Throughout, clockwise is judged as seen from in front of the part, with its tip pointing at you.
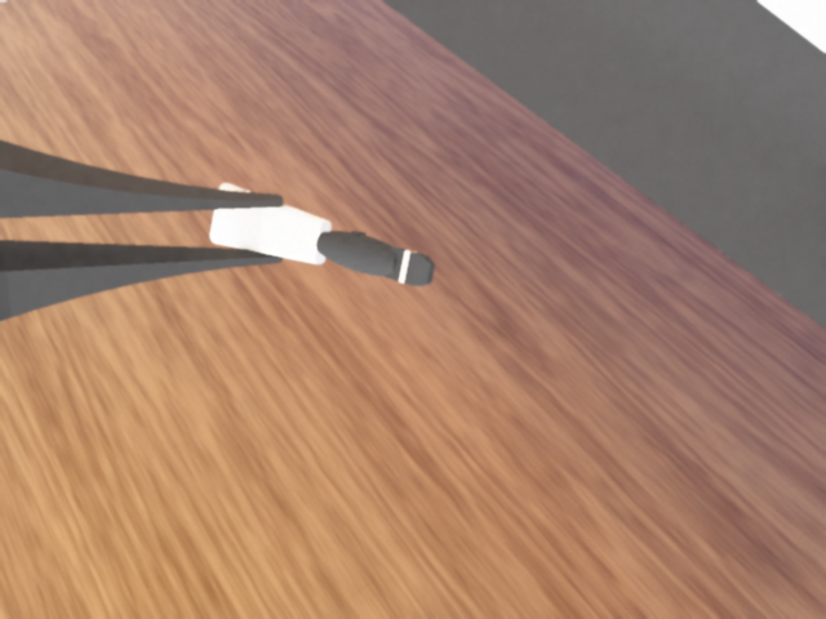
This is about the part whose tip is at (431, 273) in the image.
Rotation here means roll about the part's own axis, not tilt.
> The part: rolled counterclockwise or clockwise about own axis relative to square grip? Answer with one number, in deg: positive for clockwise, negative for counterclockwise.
18

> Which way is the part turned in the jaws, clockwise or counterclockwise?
Clockwise
